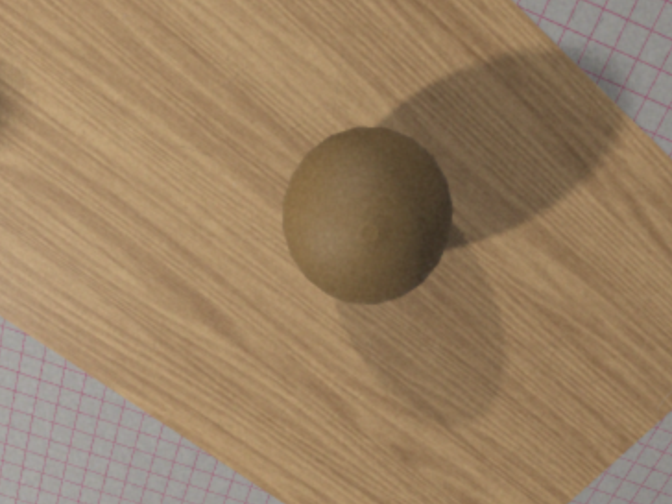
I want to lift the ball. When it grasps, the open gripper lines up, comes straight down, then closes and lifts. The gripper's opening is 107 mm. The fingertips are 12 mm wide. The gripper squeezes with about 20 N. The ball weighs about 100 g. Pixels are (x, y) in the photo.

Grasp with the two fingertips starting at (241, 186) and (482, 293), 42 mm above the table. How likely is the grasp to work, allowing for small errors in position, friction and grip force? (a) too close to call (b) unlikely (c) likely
c
